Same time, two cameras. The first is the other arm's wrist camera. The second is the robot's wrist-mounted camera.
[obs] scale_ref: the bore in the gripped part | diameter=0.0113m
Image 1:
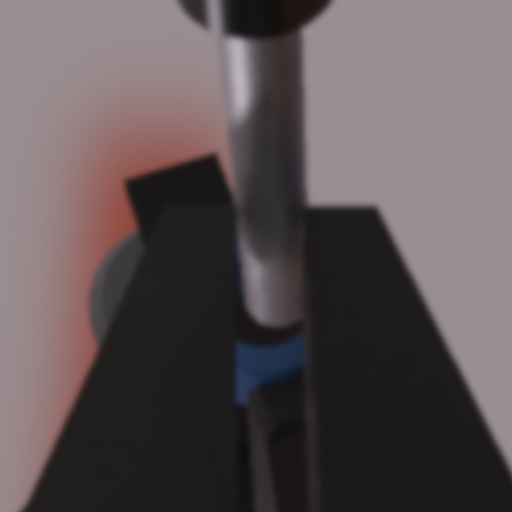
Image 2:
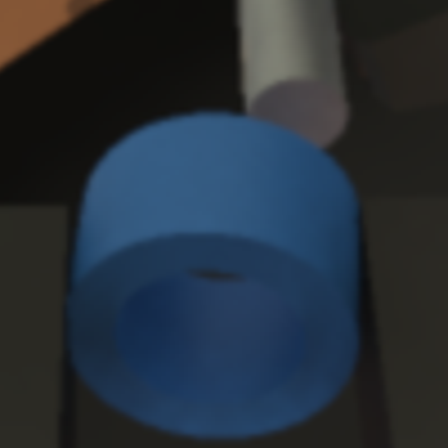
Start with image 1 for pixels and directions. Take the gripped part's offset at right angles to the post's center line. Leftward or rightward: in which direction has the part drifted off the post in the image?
Leftward
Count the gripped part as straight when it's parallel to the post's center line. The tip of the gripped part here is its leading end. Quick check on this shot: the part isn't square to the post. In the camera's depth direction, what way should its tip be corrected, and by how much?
Away from the camera, 6°
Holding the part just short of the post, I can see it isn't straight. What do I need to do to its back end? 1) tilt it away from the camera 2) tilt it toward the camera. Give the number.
2
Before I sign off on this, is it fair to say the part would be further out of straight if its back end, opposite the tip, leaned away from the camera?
Yes
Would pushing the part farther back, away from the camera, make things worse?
Yes
